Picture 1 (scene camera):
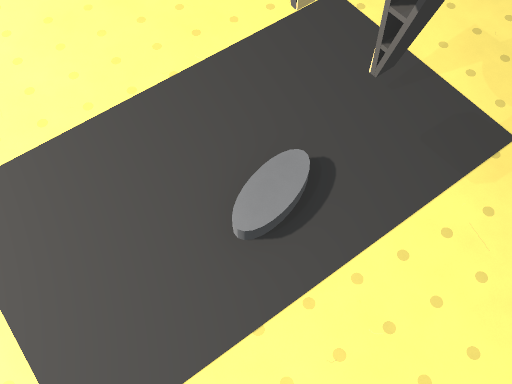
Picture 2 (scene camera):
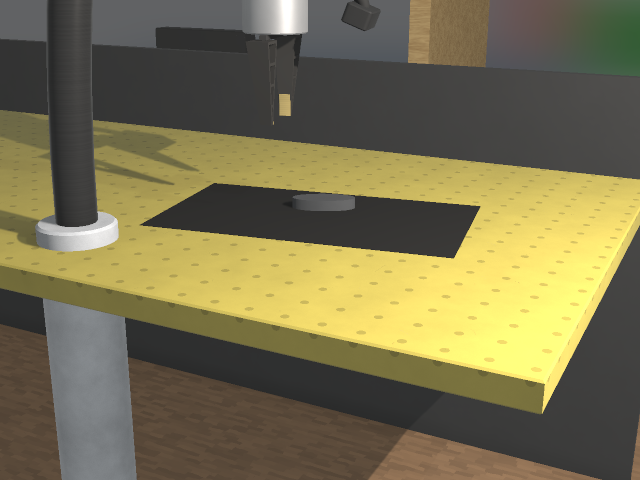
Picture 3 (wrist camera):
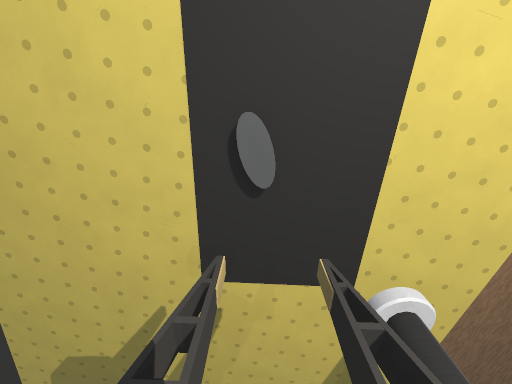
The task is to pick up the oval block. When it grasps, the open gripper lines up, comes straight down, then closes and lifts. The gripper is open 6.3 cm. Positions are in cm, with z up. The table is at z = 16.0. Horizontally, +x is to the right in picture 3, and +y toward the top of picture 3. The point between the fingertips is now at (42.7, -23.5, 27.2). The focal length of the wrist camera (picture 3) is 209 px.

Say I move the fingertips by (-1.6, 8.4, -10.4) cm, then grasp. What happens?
It's held firmly, and lifts cleanly.
